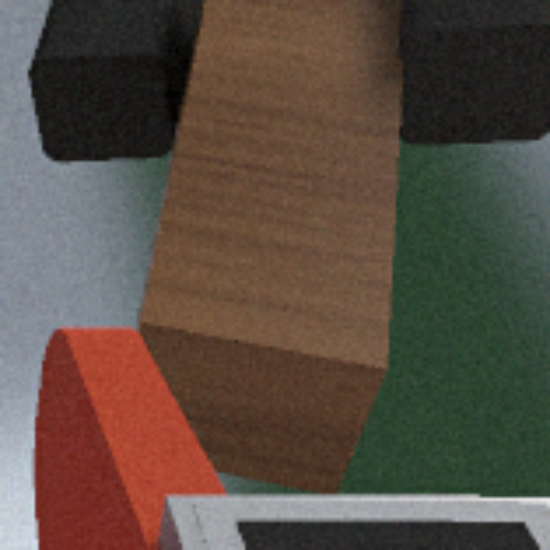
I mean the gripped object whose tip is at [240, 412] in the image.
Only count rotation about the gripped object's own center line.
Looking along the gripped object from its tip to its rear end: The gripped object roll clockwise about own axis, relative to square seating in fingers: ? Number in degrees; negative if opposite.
+16.2

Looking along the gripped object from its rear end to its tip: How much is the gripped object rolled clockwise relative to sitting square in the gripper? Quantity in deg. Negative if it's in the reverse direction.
-16.2

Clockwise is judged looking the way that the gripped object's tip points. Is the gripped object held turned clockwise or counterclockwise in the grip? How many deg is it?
counterclockwise, 16.2°
